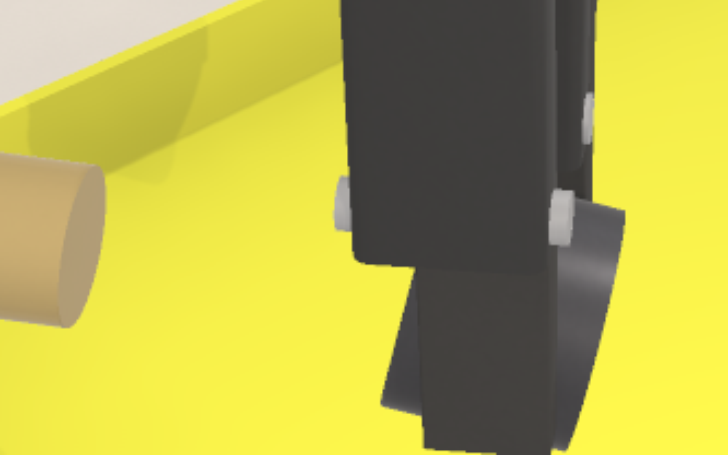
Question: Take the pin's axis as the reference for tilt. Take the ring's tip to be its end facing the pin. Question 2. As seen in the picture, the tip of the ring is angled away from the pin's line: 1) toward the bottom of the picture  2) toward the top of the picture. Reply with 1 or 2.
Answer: 2

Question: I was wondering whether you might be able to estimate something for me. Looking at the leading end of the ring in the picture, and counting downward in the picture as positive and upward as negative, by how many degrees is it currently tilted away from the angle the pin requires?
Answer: -6.3°

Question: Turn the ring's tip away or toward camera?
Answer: away

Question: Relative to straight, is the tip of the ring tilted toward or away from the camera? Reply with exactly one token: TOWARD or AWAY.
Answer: TOWARD
